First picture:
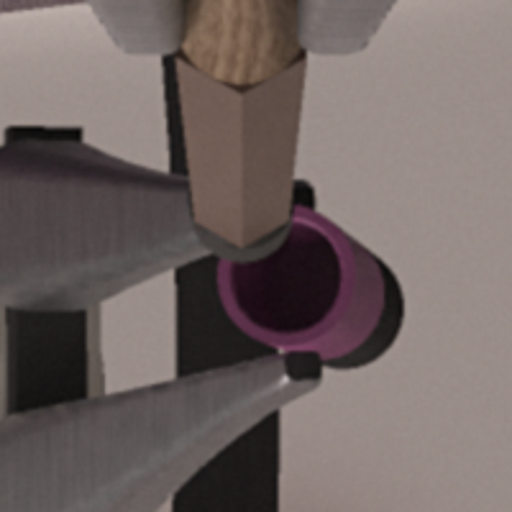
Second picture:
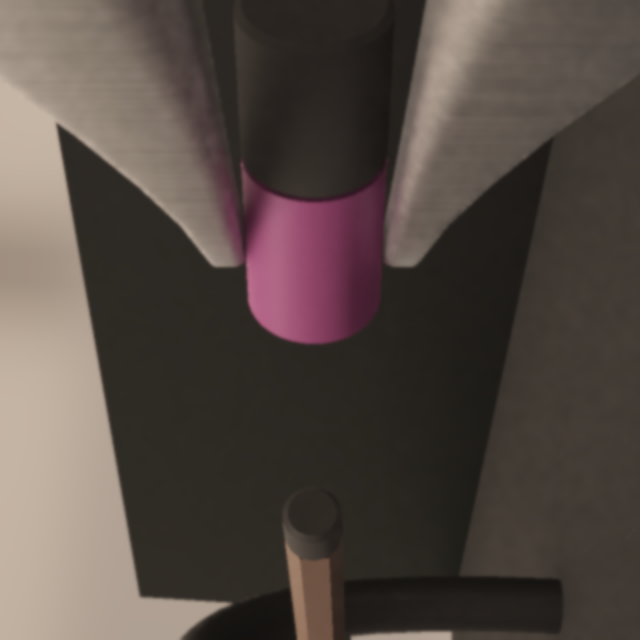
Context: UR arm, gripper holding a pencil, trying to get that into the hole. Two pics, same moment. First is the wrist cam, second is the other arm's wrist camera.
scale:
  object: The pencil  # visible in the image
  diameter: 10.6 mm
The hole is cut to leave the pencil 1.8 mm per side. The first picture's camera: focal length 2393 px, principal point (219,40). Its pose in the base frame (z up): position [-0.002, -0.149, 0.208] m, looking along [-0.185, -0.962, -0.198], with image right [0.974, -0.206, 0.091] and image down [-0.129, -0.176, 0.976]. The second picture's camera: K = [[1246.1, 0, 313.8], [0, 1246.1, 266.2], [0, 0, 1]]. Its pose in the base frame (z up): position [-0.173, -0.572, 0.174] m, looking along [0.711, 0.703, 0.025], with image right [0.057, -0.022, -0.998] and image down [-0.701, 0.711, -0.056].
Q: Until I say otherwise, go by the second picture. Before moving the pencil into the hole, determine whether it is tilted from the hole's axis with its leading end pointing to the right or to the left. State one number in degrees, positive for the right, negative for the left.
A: -2
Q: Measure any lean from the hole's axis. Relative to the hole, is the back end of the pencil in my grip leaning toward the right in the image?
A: Yes
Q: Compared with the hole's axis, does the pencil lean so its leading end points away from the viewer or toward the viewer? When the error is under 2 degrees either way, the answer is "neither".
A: toward
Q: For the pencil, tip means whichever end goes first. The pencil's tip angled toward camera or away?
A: toward
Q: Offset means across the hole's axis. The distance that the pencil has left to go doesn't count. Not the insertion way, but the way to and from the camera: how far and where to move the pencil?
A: 6.7 mm closer to the camera
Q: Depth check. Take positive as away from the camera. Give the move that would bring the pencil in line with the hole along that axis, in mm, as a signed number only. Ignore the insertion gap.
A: -6.7
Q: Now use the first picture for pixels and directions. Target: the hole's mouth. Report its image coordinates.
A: (286,275)
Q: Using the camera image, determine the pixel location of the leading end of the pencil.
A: (241,212)
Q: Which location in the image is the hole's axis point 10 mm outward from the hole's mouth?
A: (271,266)
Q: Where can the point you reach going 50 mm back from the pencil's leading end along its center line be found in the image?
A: (241,111)
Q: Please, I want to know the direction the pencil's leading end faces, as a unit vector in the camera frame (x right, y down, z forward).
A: [0.01, 0.24, 0.97]
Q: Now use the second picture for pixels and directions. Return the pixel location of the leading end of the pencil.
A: (312,512)
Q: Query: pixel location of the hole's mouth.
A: (314,294)
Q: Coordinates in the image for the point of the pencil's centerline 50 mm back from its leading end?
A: (318,606)
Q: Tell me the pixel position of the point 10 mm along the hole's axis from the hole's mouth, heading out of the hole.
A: (314,343)
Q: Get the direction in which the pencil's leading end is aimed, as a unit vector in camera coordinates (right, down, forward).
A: [-0.03, -0.56, -0.83]
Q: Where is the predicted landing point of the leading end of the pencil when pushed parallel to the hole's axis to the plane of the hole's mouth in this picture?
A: (311,260)
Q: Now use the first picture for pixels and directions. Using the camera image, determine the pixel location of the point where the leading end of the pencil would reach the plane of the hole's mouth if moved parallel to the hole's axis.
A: (338,275)
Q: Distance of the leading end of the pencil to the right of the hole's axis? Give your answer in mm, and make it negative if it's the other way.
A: 6.7
